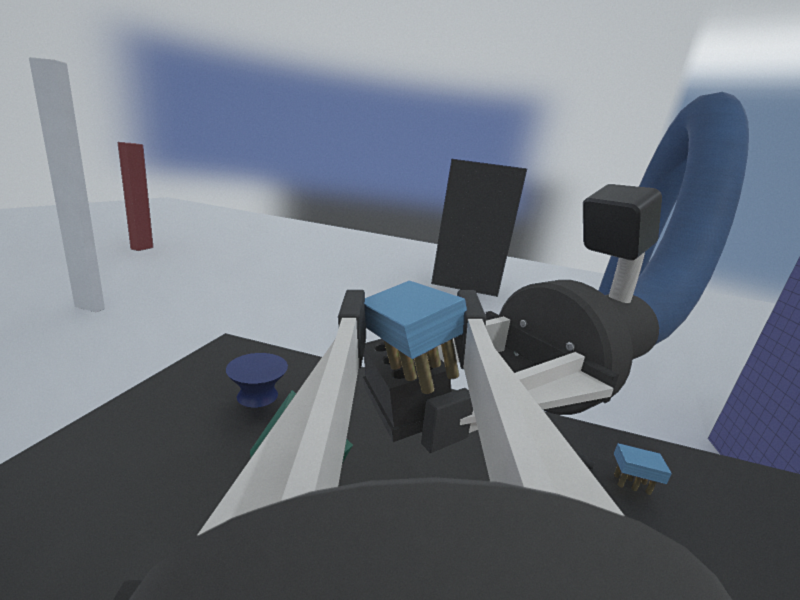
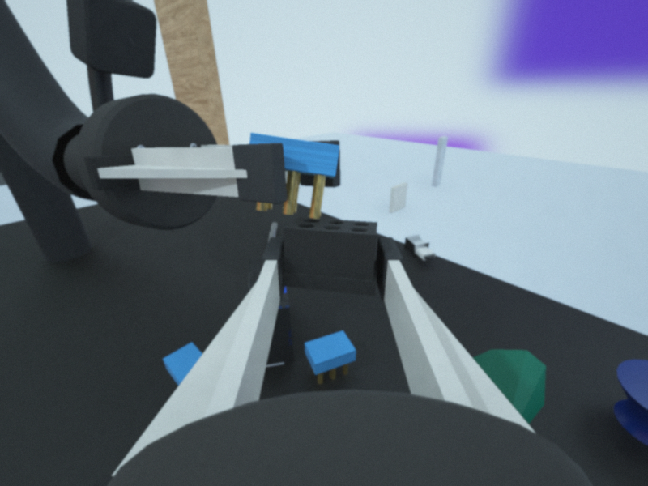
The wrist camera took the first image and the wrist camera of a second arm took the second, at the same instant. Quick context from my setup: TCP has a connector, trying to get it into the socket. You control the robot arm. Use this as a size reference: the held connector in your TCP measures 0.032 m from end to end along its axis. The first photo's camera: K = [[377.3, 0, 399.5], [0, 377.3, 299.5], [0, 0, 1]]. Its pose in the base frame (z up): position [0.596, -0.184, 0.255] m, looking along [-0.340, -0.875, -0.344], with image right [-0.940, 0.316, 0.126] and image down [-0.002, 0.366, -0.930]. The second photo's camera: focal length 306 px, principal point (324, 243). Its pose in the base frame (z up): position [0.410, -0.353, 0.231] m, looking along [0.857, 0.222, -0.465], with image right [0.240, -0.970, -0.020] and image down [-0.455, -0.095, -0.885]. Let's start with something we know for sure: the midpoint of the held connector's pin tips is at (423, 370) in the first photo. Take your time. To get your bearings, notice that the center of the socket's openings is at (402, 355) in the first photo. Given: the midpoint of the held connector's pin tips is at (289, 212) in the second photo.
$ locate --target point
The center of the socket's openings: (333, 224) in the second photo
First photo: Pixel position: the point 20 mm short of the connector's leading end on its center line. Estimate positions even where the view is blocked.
(413, 327)

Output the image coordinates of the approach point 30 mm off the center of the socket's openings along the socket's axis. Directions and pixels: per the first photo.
(397, 295)

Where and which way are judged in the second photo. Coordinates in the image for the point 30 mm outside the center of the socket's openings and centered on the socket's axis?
(336, 157)

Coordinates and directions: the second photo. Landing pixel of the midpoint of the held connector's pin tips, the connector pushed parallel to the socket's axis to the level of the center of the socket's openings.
(289, 222)

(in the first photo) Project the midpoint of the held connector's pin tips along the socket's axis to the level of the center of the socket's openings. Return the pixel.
(424, 380)

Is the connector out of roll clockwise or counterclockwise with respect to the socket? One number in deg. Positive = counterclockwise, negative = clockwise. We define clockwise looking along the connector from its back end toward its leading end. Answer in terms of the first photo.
9

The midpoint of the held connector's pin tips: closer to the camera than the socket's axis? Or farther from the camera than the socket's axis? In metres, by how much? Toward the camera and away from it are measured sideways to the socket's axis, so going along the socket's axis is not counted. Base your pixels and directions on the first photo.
0.019 m closer

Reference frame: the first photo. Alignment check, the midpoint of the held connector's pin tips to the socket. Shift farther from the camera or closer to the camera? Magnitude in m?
0.019 m farther

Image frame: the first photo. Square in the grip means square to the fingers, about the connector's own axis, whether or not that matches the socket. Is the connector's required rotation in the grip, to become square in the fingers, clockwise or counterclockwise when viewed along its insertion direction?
Clockwise

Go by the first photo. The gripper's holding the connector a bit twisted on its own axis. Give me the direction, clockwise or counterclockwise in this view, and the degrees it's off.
Counterclockwise, 31°

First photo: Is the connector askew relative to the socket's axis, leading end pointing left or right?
right

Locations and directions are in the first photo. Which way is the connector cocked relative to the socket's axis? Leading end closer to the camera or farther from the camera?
closer

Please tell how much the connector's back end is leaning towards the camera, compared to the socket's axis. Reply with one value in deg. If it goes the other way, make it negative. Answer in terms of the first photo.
-3
